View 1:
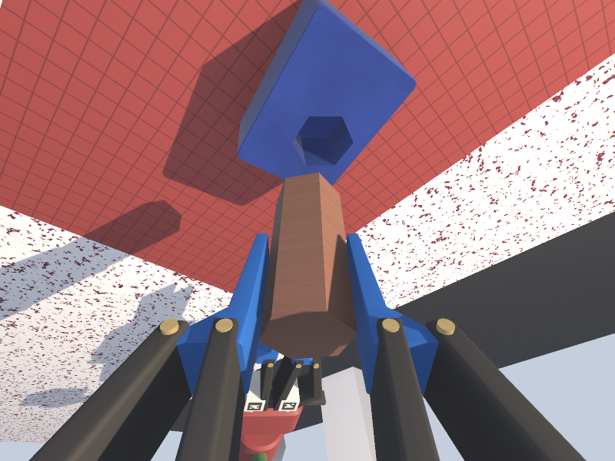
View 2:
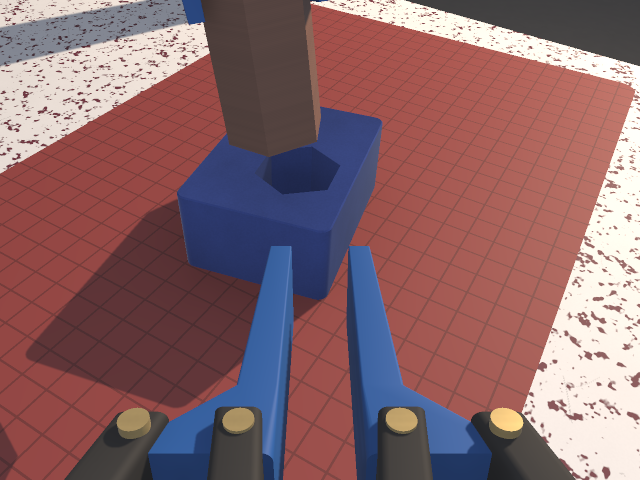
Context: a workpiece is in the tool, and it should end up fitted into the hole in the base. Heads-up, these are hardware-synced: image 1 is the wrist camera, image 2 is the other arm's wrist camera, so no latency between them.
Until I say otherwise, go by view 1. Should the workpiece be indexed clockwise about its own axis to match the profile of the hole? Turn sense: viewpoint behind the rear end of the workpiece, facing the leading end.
yes

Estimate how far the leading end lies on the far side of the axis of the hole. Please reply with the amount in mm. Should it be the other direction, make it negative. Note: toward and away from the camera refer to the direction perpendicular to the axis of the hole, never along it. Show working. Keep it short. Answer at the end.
View 1: leading end at [307, 199], hole at [322, 142]
View 2: leading end at [276, 130], hole at [298, 169]
Let g be the gap along the axis, d the offset away from view 1's camera, and s the offset to the right in view 1
s ≈ -15.8 mm
In view 1 it looks 27.2 mm out along the axis: 0.52 g + 0.85 d + 0.07 s = 27.2
In view 2 it looks 14.1 mm out along the axis: 0.81 g - 0.53 d + 0.25 s = 14.1
Solving: g = 31.5 mm, d = 14.0 mm
Final answer: 14.0

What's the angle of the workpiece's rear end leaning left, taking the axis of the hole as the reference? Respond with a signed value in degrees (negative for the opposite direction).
5

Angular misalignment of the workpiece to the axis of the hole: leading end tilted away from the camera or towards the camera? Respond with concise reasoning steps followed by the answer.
Leading end at [307, 199]
50 mm back along its center line: [307, 265]
If it were straight, that would be at [319, 269]
The difference has a component of 6.0 px towards the camera
At about 1.33 px/mm, that's 6.0 / 1.33 = 4.5 mm
Its rear end leans asin(4.5 / 50) = 5° that way, so its leading end points away from the camera
Final answer: away
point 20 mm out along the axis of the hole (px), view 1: [328, 161]
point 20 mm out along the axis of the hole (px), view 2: [298, 129]
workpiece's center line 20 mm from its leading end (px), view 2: [268, 79]
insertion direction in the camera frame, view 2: [-0.04, 0.74, 0.68]
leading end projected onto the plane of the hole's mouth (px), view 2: [277, 196]
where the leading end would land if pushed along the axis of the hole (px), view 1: [302, 167]

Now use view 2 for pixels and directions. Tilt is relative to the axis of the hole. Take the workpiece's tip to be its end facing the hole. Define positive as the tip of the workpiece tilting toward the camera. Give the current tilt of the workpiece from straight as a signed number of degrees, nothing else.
3

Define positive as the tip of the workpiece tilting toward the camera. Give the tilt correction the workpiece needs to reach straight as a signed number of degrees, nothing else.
-3
